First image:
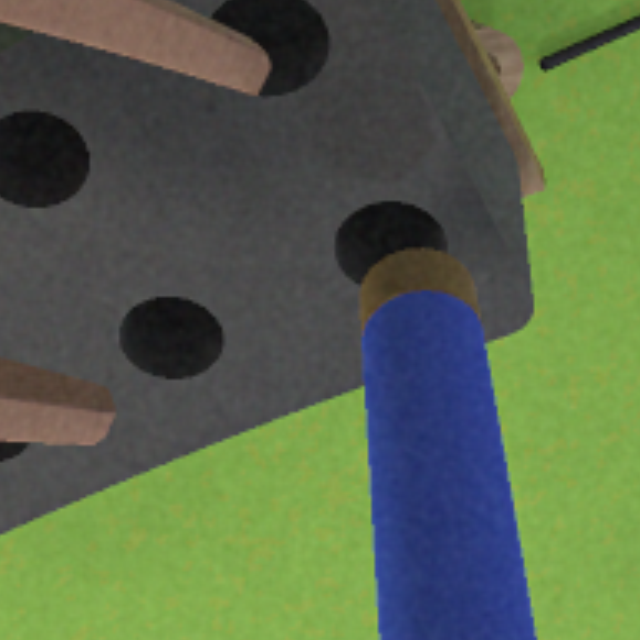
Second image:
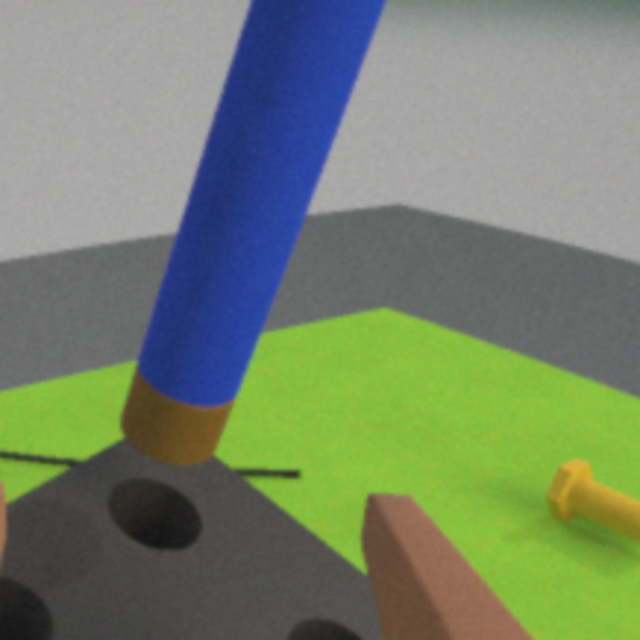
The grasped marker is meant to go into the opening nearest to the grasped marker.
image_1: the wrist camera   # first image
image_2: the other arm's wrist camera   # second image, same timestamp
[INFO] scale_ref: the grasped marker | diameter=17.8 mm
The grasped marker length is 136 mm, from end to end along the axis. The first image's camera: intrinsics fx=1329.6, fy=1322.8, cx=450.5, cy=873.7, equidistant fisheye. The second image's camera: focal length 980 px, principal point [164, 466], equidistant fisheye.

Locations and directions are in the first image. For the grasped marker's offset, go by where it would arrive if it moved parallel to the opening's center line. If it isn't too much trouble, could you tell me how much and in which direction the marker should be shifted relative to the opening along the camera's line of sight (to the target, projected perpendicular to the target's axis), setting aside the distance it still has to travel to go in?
1.4 mm away from the camera

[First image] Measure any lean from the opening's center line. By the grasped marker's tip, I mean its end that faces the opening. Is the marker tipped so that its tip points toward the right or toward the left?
Its tip points toward the left.

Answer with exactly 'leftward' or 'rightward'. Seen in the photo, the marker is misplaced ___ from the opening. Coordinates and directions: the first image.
rightward

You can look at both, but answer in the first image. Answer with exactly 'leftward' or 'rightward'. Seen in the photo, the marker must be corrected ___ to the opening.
leftward

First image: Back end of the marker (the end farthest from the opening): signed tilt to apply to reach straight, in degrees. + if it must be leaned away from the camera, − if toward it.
3°
